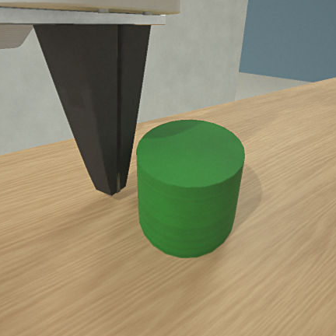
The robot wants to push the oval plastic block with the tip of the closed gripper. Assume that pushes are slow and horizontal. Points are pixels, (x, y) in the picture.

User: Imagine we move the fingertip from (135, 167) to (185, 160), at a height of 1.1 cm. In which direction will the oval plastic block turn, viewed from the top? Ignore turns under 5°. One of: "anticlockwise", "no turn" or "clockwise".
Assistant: clockwise
